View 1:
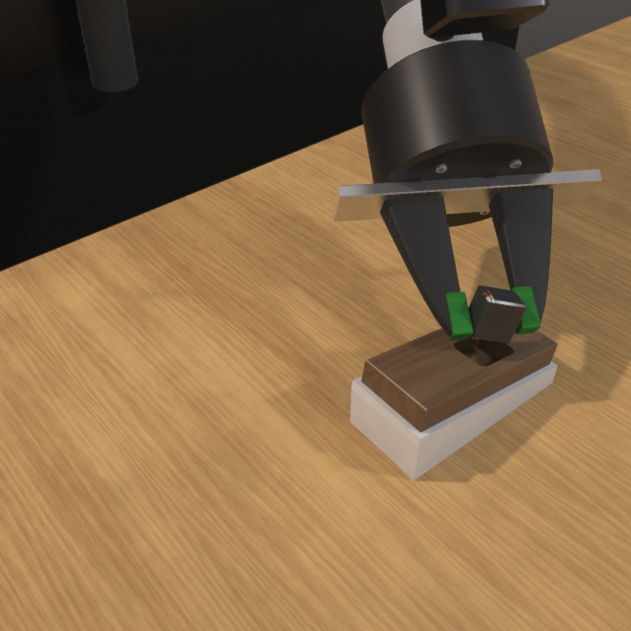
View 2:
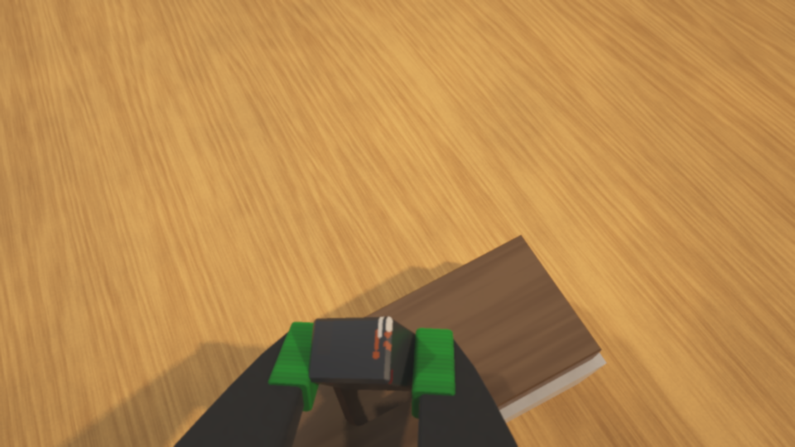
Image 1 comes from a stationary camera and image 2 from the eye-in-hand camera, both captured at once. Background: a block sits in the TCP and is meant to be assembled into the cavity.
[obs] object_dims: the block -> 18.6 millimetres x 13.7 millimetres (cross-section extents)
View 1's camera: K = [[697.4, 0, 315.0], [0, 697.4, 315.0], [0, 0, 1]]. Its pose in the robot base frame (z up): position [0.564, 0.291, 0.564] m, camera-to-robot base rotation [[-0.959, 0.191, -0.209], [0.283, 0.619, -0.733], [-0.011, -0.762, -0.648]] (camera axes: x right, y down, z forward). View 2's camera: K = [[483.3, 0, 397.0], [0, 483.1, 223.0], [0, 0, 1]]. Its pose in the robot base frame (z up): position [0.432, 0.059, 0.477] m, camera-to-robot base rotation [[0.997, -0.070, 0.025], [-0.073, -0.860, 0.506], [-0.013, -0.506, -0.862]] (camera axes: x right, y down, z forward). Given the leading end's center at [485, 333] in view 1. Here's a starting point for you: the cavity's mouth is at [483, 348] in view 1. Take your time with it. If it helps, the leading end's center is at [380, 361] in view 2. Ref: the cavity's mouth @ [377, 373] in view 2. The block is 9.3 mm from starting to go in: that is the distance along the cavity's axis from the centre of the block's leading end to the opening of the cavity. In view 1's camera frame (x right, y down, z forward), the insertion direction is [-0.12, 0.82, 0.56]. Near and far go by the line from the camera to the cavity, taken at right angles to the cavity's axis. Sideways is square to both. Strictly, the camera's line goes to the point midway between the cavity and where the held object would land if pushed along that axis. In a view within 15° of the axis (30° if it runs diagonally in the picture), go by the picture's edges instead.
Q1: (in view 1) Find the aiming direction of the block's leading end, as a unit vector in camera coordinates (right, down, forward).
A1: [-0.26, 0.84, 0.48]
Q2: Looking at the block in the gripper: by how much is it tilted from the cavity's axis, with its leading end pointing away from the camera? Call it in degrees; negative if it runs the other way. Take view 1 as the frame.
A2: -7
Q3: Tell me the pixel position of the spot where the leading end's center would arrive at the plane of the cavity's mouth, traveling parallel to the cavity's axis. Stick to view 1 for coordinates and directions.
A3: [479, 350]
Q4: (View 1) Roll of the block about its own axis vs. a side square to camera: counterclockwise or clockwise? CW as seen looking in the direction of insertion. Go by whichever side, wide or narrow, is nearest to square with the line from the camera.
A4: Counterclockwise
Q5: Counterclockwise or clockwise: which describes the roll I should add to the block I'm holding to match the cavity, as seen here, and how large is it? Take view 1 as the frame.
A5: Counterclockwise, 29°.
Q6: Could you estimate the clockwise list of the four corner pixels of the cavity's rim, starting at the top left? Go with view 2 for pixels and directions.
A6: [322, 362], [402, 320], [435, 385], [350, 431]
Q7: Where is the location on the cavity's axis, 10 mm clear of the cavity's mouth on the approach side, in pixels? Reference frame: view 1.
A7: [489, 330]
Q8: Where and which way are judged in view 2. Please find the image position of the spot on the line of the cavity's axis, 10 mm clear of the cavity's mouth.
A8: [369, 367]
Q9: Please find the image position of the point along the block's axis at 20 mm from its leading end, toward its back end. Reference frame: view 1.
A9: [502, 295]
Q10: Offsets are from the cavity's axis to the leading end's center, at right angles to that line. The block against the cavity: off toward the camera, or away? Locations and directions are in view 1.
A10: toward the camera
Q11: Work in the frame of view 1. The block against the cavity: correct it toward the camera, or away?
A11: away
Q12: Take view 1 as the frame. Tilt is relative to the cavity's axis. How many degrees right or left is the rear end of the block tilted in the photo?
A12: 6° right.
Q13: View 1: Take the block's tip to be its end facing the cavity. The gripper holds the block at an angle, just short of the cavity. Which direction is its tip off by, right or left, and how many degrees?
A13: Left, 6 degrees
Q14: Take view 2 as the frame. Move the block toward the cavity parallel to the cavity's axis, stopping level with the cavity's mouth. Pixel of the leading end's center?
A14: [387, 367]
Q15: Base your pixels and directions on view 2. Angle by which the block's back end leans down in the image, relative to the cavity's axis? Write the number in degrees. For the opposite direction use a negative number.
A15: 3
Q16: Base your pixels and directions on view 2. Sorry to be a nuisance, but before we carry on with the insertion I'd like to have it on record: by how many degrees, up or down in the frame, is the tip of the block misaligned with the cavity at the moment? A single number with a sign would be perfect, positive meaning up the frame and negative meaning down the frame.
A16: +3°
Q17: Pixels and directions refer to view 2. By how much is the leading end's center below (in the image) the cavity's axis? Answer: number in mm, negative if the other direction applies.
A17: -1
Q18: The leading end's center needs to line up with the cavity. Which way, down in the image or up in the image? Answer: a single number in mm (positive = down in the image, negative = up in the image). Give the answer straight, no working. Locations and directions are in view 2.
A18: 1
